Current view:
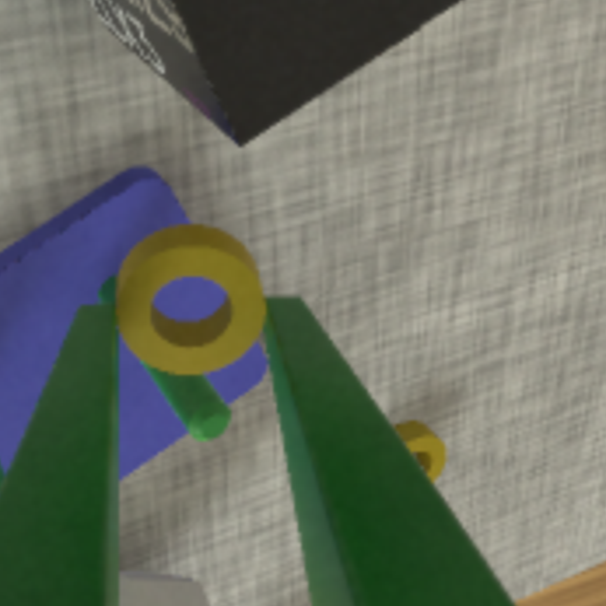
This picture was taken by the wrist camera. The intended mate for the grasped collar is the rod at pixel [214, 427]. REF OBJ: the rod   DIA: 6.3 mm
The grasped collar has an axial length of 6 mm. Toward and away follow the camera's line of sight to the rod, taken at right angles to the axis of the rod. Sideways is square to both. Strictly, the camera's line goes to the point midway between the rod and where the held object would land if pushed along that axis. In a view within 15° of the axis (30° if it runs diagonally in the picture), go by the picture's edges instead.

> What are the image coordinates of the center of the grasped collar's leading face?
(188, 287)
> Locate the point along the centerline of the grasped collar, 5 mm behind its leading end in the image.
(190, 308)
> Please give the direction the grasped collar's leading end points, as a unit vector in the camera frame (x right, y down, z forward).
[-0.08, -0.47, 0.88]
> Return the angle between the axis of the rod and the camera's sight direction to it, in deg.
45.9°
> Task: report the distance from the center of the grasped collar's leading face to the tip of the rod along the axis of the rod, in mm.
3.0 mm
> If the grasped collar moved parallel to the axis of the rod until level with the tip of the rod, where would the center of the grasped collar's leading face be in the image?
(178, 274)
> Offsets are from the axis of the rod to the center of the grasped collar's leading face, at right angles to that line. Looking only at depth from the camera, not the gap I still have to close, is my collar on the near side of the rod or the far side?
It's on the near side.
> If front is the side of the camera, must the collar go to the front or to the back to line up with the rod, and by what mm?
To the back, 24.2 mm.
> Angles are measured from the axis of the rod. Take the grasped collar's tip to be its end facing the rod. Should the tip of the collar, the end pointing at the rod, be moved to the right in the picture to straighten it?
No
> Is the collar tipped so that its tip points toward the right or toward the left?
Its tip points toward the right.
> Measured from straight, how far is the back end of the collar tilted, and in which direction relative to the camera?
13.2°, toward the camera
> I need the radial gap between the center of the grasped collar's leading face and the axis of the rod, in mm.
25.5 mm
